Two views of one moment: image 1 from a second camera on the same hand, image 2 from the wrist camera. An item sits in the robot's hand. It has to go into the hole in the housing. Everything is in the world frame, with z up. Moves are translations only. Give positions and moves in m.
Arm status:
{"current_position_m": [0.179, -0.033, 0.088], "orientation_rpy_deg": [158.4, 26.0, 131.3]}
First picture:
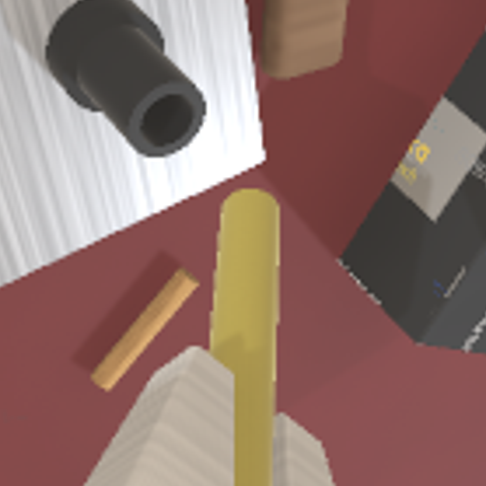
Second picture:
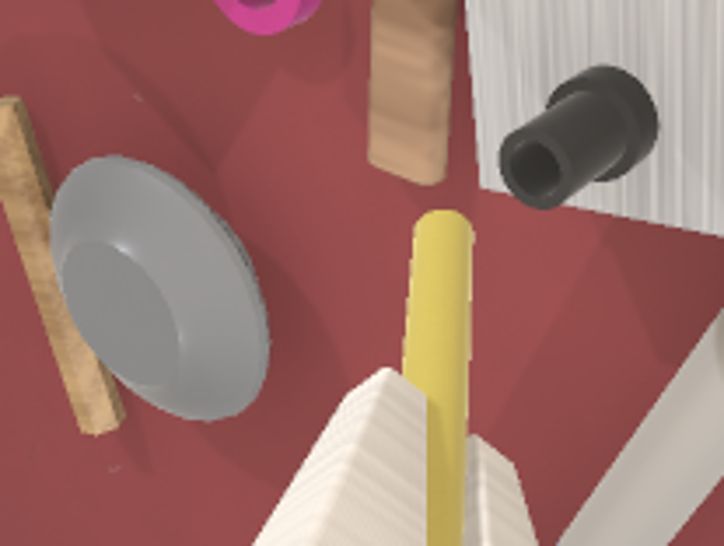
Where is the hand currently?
[0.179, -0.033, 0.088]

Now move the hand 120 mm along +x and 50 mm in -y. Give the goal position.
[0.299, -0.083, 0.088]

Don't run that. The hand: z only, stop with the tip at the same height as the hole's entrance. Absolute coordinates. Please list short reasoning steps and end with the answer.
Now at [0.179, -0.033, 0.088]
Move by [0.000, 0.000, -0.022]
x: 0.179 + 0.000 = 0.179
y: -0.033 + 0.000 = -0.033
z: 0.088 - 0.022 = 0.066
Final answer: [0.179, -0.033, 0.066]
